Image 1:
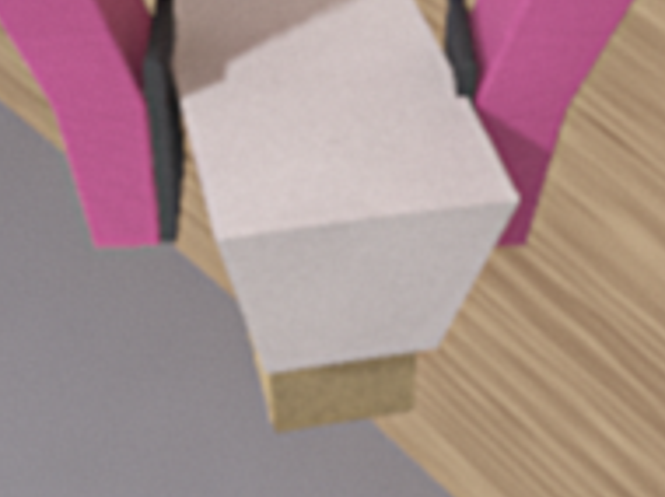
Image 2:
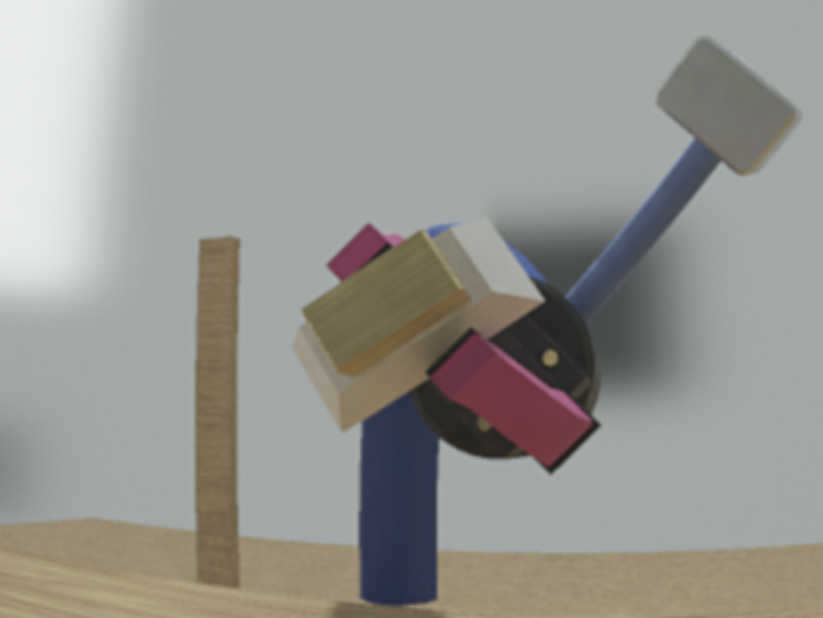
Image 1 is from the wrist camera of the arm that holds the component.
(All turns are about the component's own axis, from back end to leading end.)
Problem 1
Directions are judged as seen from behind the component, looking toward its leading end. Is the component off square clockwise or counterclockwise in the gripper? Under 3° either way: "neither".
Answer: counterclockwise

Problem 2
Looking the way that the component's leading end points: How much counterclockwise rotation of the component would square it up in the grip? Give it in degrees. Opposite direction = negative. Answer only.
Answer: -11
